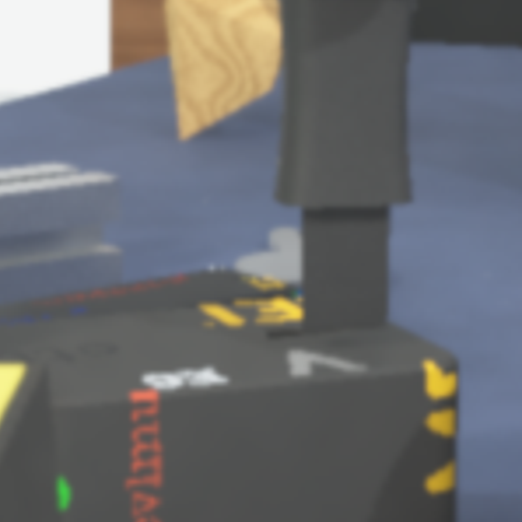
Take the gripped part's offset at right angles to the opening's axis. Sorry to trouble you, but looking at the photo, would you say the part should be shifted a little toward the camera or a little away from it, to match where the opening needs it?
away

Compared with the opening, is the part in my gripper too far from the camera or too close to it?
It's too close to the camera.

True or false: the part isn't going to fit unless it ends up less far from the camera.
False

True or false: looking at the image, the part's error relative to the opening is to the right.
True

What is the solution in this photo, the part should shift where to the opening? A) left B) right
A
